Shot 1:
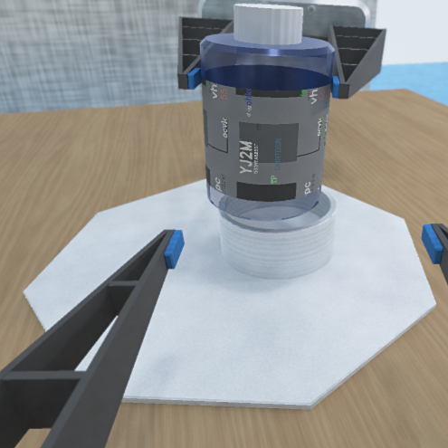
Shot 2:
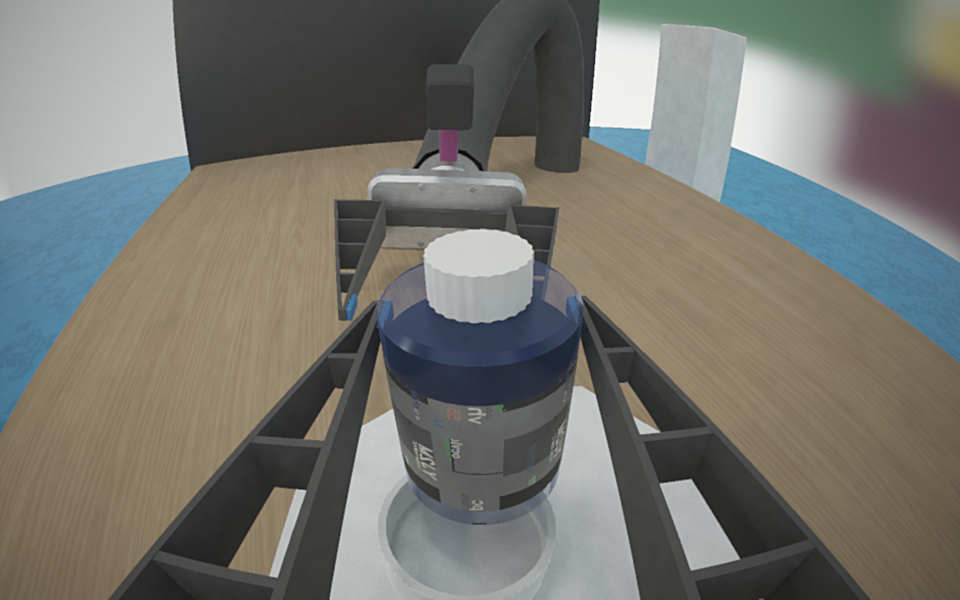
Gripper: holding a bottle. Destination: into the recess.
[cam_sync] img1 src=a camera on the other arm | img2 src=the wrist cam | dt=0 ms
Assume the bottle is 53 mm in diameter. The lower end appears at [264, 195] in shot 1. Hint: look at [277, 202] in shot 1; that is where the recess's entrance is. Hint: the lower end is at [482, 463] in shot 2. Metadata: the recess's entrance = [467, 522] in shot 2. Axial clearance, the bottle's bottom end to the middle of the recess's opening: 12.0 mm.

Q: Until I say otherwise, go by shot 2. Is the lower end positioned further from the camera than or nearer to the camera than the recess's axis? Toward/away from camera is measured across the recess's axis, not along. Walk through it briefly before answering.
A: Shot 2: lower end at [482, 463], recess at [467, 522]
Shot 1: lower end at [264, 195], recess at [277, 202]
Let g be the gap along the axis, d the offset away from shot 2's camera, and s the offset to the right in shot 2
s ≈ 4.1 mm
In shot 2 it looks 21.0 mm out along the axis: 0.51 g + 0.86 d - 0.02 s = 21.0
In shot 1 it looks 3.3 mm out along the axis: 0.9 g - 0.44 d + 0.05 s = 3.3
Solving: g = 12.0 mm, d = 17.4 mm
So: further
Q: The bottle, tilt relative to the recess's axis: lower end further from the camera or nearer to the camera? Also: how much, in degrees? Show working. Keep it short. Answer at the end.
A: Lower end at [482, 463]
50 mm back along its center line: [480, 349]
If it were straight, that would be at [490, 350]
The difference has a component of 0.1 px further from the camera
At about 2.23 px/mm, that's 0.1 / 2.23 = 0.0 mm
Its top leans asin(0.0 / 50) = 0° that way
So: 0°
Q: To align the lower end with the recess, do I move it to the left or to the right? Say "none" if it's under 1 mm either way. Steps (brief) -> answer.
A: Lower end at [482, 463], recess at [467, 522]
Gap along the axis ≈ 12.0 mm
Pushed straight in, it lands at [481, 483]
Its miss has a component of 11.7 px to the right
Scale that way ≈ 2.86 px/mm
Offset = 11.7 / 2.86 = 4.1 mm
So: left
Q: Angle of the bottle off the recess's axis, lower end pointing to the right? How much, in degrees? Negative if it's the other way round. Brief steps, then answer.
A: Lower end at [482, 463]
50 mm back along its center line: [480, 349]
If it were straight, that would be at [490, 350]
The difference has a component of 9.8 px to the left
At about 3.64 px/mm, that's 9.8 / 3.64 = 2.7 mm
Its top leans asin(2.7 / 50) = 3° that way, so its lower end points to the right
So: 3
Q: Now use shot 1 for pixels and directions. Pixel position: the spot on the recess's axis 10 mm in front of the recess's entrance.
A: [277, 185]
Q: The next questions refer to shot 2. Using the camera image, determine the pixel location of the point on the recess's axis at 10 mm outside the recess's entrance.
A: [467, 507]
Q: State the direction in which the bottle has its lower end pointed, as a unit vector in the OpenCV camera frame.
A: [0.03, 0.86, 0.51]
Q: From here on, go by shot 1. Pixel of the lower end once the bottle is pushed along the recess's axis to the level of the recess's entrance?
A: [265, 218]
